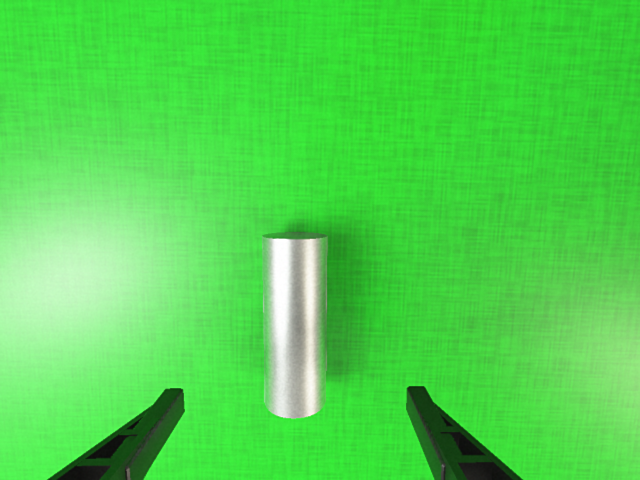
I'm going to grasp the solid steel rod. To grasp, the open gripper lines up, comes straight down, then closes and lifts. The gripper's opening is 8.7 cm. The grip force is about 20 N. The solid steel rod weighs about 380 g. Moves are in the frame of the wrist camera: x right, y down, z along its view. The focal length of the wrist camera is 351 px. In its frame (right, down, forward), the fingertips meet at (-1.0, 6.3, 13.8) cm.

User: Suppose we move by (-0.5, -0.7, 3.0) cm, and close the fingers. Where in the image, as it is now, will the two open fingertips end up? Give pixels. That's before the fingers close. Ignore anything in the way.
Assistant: (199, 357) and (380, 355)

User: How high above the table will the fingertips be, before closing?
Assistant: 0.7 cm

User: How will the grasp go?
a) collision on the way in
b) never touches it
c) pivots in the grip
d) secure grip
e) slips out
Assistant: d

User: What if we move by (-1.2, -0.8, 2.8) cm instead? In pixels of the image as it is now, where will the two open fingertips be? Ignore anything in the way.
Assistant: (181, 357) and (365, 355)

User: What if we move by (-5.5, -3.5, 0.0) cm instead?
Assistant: (44, 310) and (265, 308)
